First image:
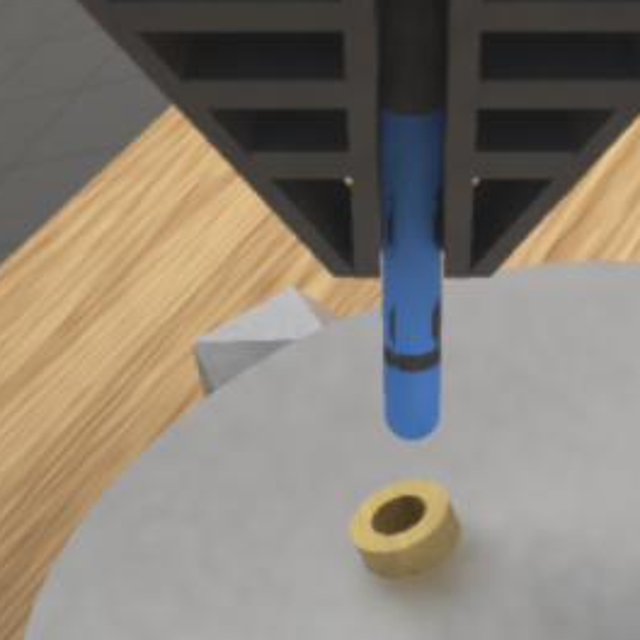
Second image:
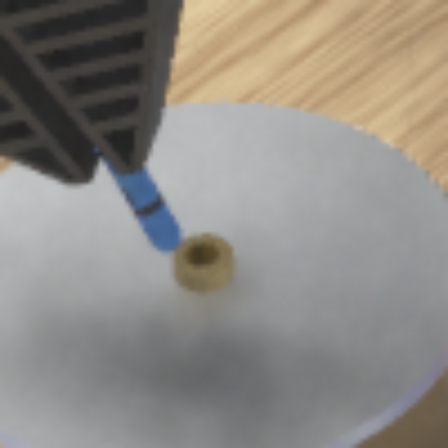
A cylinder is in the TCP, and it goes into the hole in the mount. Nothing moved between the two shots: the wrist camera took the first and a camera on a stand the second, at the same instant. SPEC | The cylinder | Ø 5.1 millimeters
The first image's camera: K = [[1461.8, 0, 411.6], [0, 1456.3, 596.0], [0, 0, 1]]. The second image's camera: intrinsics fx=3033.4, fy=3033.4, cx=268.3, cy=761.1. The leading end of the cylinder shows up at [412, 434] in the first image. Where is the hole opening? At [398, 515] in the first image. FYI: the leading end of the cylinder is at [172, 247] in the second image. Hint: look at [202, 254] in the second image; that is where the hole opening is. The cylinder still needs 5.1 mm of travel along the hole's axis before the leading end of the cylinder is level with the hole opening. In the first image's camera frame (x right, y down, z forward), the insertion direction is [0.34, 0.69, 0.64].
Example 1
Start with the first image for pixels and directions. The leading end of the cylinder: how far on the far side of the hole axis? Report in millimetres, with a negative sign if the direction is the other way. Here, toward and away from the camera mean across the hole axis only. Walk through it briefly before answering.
The first image: tip at [412, 434], hole at [398, 515]
The second image: tip at [172, 247], hole at [202, 254]
Let g be the gap along the axis, d the offset away from the first image's camera, and s the offset to the right in the first image
s ≈ 4.2 mm
In the first image it looks 6.1 mm out along the axis: 0.8 g + 0.6 d - 0.01 s = 6.1
In the second image it looks 1.6 mm out along the axis: 0.75 g - 0.67 d + 0.03 s = 1.6
Solving: g = 5.1 mm, d = 3.5 mm
=> 3.5

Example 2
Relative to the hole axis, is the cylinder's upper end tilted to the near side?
yes
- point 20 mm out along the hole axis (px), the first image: [315, 342]
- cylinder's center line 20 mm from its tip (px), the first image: [412, 240]
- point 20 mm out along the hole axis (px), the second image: [189, 155]
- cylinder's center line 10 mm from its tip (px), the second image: [144, 199]
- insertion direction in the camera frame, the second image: [0.08, 0.62, 0.78]
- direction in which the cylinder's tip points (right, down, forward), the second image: [0.40, 0.63, 0.67]
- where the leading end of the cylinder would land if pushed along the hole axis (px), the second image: [176, 272]
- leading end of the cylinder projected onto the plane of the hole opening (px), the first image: [430, 475]
